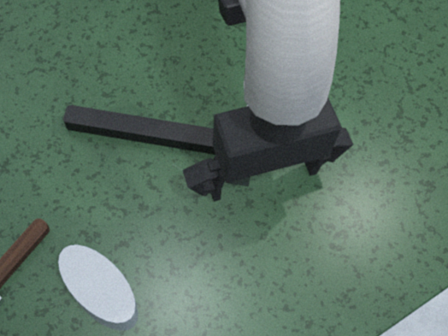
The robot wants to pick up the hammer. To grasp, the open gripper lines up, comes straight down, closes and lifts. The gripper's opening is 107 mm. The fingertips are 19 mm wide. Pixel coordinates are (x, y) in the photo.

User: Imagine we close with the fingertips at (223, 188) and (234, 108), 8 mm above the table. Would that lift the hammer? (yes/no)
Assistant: yes
